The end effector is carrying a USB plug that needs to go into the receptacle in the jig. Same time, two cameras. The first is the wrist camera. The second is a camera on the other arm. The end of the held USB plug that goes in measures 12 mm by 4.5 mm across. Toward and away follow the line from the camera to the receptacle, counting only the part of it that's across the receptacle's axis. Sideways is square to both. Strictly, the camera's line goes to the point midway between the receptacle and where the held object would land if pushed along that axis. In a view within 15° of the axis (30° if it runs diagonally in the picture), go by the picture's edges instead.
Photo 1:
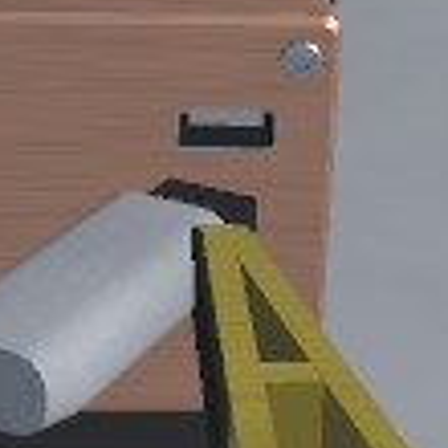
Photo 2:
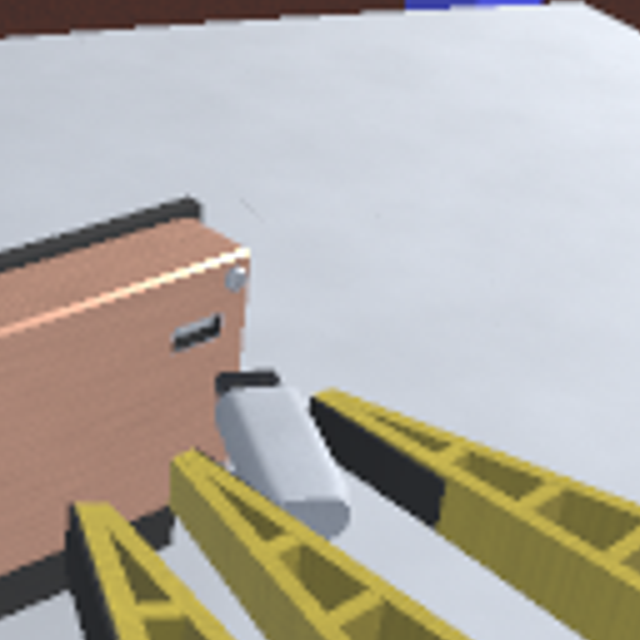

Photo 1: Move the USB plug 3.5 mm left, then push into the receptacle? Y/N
No. That move goes the wrong way. Swing the USB plug's back end 28° right and 13° away from the camera, pivoting on its tip. Move the USB plug 3.5 mm right. Then push it straight in.
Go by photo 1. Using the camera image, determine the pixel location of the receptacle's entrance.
(226, 129)
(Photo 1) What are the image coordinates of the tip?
(212, 203)
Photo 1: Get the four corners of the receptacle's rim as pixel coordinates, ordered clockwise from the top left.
(179, 110), (275, 111), (273, 147), (177, 147)
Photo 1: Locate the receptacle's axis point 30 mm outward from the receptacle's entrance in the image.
(250, 246)
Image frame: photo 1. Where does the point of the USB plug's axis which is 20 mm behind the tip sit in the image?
(136, 263)
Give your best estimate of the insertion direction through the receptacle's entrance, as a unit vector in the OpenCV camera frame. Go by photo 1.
[-0.01, -0.31, 0.95]
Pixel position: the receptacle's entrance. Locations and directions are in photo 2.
(197, 333)
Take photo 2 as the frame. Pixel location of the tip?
(244, 380)
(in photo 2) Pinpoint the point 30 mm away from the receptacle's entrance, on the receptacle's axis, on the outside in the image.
(295, 397)
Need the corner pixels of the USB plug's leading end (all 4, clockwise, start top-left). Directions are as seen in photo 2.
(215, 373), (274, 368), (273, 388), (214, 393)
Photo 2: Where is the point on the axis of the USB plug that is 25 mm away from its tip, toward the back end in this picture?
(272, 442)
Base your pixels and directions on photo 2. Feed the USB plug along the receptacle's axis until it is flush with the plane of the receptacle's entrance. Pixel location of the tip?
(184, 340)
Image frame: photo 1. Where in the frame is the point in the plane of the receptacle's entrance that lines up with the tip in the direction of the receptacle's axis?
(200, 133)
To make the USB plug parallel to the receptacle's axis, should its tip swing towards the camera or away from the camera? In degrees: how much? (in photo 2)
towards, 27°
